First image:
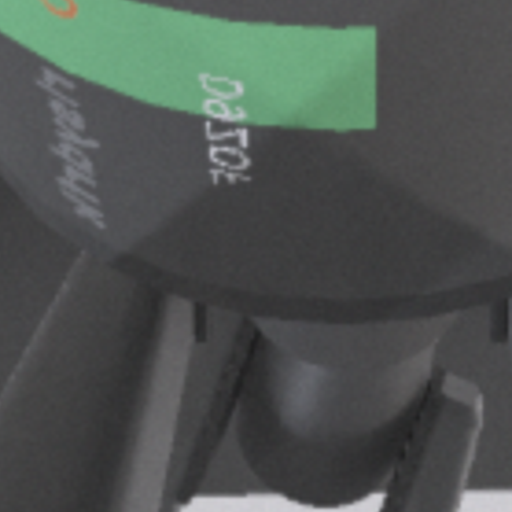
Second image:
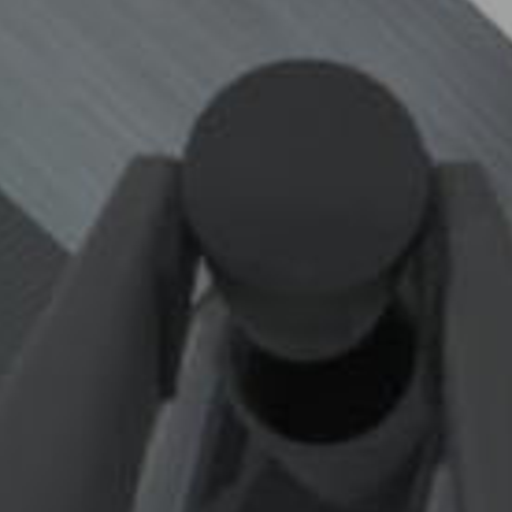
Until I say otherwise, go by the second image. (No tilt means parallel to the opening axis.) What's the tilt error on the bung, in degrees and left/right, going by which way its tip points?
11° left
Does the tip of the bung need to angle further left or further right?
Further right
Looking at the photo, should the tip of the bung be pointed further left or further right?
It should be pointed further right.
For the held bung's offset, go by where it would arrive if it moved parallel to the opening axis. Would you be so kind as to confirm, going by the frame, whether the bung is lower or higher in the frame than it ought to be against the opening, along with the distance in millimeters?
Higher, 3.9 mm
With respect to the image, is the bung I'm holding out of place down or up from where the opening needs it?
up
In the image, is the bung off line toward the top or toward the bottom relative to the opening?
Toward the top
